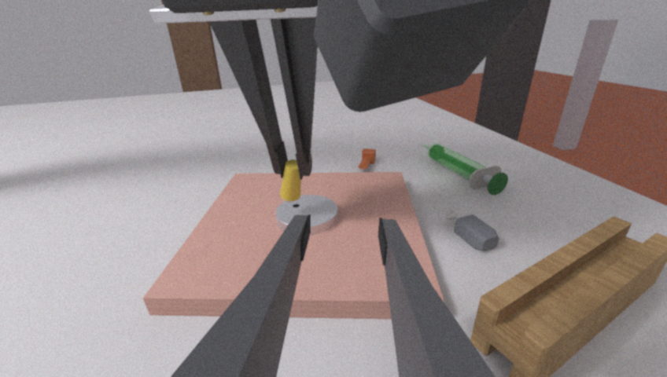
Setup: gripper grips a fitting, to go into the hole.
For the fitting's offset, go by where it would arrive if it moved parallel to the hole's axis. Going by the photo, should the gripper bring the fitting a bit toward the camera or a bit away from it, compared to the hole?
A bit away from the camera, 12 mm.
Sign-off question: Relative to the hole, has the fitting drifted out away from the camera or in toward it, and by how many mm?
In toward the camera, 12 mm
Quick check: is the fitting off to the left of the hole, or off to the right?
It's off to the left.
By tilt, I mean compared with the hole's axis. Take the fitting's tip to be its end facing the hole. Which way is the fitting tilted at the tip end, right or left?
Left
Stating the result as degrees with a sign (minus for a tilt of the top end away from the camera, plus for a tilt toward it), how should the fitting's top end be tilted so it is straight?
-16°
